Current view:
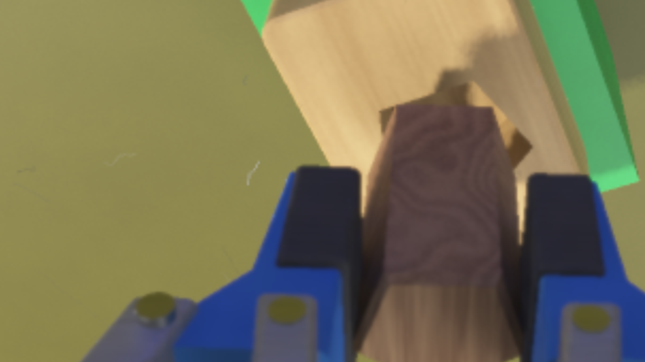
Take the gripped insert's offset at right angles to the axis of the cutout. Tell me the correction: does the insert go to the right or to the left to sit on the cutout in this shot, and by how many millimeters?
To the right, 1 millimeter
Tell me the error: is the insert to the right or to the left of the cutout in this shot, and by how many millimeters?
To the left, 1 millimeter
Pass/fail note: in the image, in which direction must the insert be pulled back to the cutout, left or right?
Right
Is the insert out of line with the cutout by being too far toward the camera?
Yes
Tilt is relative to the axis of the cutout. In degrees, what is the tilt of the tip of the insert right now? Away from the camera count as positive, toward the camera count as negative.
-2.0°
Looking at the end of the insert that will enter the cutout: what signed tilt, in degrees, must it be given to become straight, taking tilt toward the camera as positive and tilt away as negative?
-2.0°
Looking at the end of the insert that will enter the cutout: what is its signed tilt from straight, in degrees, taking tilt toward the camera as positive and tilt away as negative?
2.0°
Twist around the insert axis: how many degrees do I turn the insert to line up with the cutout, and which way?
22.6°, counterclockwise
